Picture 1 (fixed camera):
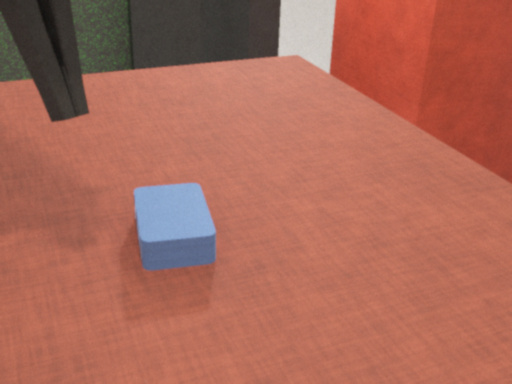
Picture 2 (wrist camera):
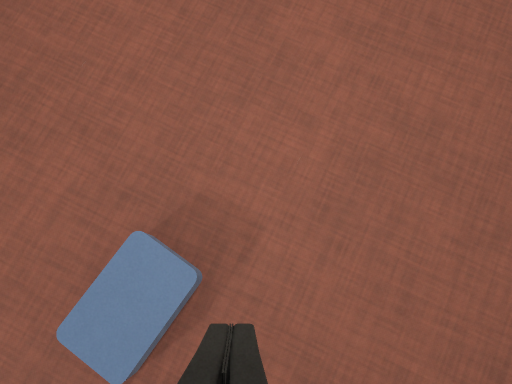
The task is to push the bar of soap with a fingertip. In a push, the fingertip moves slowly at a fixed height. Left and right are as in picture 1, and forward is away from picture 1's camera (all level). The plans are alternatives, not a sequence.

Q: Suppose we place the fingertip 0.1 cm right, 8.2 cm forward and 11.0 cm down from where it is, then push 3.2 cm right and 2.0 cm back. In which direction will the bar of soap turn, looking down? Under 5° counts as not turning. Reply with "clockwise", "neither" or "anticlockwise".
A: clockwise

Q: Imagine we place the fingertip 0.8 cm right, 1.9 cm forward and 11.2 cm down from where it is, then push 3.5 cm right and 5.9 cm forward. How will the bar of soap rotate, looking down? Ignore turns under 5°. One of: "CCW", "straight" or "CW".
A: CW

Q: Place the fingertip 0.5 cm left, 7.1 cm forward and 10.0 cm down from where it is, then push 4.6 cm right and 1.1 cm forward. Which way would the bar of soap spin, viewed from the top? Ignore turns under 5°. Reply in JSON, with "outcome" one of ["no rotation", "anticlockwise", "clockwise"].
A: {"outcome": "clockwise"}
